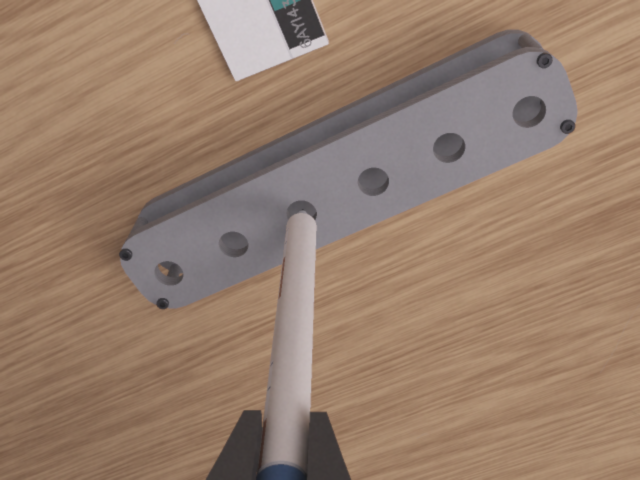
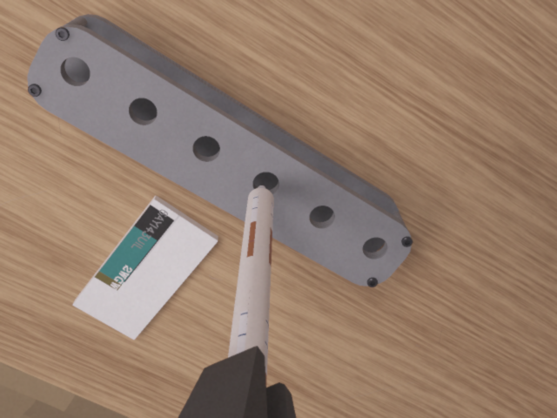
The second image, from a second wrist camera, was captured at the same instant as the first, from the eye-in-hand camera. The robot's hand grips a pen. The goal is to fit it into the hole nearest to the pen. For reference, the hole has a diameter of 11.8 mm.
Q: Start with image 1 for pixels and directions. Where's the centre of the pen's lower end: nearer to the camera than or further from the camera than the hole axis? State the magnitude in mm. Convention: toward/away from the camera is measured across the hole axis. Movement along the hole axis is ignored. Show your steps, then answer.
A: Image 1: leading end at (302, 210), hole at (301, 214)
Image 2: leading end at (262, 185), hole at (266, 184)
Let g be the gap along the axis, d the offset away from image 1's camera, and s the offset to the right in image 1
s ≈ 0.3 mm
In image 1 it looks -1.5 mm out along the axis: 0.47 g + 0.88 d = -1.5
In image 2 it looks 0.5 mm out along the axis: 0.41 g - 0.38 d - 0.83 s = 0.5
Solving: g = 0.2 mm, d = -1.8 mm
Answer: 1.8 mm nearer

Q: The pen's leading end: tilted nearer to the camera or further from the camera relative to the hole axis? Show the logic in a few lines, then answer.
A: If it were straight, the pen would be seen about 27° from end-on
It's seen about 25° from end-on
Its tail end leans 27 - 25 = 2° nearer to the camera, so its leading end points further from the camera
Answer: Further

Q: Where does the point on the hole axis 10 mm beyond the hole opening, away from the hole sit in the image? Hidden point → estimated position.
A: (300, 226)

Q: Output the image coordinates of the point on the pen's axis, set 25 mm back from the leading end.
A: (300, 240)

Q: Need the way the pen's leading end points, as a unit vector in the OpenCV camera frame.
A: [0.01, -0.45, 0.89]

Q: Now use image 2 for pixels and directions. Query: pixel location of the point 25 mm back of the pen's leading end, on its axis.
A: (259, 211)

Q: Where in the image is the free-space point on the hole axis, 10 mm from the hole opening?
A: (266, 193)

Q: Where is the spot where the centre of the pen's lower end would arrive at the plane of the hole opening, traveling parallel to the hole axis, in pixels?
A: (262, 185)

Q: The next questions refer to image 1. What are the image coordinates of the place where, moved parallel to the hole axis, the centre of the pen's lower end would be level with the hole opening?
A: (302, 210)
